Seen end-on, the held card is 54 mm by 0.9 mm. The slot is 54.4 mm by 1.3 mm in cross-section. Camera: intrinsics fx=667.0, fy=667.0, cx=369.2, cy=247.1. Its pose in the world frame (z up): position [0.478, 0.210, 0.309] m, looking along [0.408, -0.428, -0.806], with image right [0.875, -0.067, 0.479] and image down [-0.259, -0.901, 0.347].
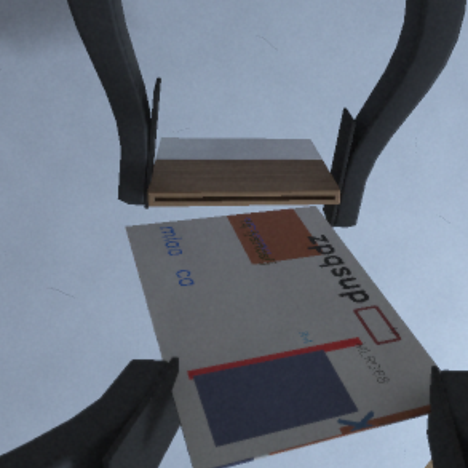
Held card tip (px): [225, 216]
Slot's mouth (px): [247, 198]
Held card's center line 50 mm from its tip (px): [281, 321]
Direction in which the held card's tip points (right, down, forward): [-0.41, -0.51, 0.75]
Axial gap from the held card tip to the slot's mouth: 15 mm
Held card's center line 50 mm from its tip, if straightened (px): [232, 296]
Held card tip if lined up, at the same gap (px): [250, 215]
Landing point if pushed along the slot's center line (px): [224, 199]
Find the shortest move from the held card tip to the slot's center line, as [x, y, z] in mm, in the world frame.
[6.4, -0.8, 1.8]
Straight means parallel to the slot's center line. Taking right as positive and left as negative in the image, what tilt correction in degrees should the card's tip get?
12°
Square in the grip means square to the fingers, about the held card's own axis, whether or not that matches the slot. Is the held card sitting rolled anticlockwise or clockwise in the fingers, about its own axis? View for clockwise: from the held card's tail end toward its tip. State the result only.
Clockwise
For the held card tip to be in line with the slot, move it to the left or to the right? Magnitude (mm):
Right, 7 mm
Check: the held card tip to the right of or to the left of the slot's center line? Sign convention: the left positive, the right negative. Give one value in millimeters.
7
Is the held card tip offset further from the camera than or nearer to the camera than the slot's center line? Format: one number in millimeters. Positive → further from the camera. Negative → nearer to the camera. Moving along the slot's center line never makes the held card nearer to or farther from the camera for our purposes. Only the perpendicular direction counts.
-1
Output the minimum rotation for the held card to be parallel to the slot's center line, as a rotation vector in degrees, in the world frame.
[-10, -11, -3]
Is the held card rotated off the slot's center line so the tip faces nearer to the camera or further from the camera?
Nearer
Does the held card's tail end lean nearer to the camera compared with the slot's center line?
No
